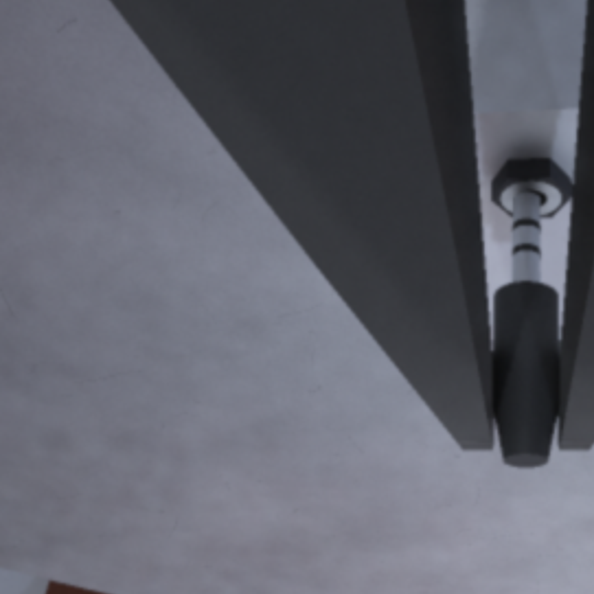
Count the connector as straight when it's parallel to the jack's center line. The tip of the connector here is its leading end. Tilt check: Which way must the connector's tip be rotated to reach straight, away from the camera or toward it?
The tip must be rotated 2° toward the camera.
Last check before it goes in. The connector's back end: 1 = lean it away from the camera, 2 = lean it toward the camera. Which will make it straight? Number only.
1
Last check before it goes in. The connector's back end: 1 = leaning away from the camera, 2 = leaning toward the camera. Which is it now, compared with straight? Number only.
2
